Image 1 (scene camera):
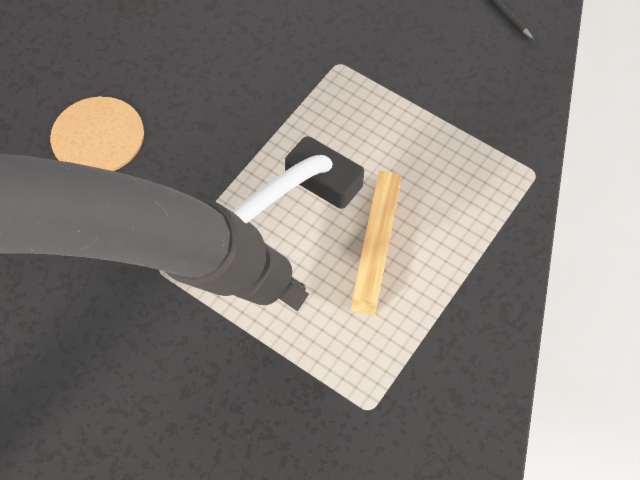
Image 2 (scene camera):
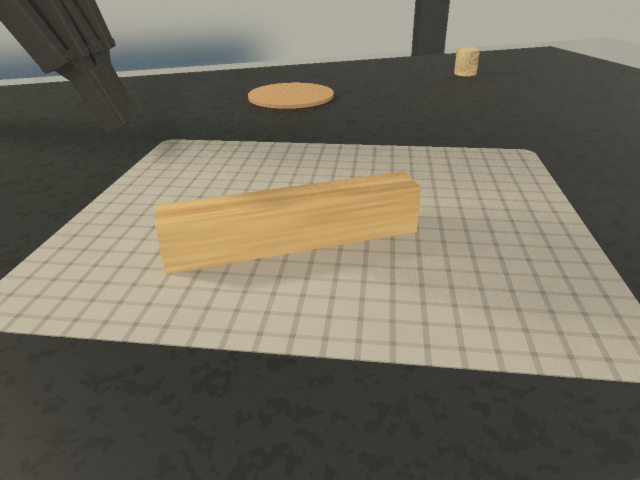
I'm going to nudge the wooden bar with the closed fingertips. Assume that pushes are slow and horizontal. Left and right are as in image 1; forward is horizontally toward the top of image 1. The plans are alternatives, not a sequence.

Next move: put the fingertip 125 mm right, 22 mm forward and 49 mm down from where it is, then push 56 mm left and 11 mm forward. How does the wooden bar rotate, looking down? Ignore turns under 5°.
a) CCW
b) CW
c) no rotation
b

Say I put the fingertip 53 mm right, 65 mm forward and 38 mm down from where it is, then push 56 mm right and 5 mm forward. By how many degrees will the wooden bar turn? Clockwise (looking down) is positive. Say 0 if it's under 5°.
-33

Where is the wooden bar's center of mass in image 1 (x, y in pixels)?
(377, 241)

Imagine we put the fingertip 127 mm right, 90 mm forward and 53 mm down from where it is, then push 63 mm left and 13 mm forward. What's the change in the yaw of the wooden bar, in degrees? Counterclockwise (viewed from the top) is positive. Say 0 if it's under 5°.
42

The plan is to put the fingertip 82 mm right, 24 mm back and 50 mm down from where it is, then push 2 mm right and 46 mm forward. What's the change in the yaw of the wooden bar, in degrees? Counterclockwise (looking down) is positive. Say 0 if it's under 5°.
0

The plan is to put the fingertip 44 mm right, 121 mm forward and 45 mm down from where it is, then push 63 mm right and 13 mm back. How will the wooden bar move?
It slides, and turns clockwise by about 25° (seen from above).

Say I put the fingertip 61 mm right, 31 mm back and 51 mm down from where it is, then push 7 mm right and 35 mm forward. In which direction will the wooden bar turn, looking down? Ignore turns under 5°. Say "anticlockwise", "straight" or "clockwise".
straight

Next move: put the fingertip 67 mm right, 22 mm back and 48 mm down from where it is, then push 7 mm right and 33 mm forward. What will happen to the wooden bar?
It slides along with almost no turn.

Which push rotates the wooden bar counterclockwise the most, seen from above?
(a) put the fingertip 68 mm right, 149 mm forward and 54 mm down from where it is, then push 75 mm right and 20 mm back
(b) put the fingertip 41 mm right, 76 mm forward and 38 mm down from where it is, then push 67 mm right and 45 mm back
(b)

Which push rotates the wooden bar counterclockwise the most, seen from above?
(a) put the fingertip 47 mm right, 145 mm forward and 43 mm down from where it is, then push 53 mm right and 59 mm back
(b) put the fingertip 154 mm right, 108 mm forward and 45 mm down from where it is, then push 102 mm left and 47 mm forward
(b)
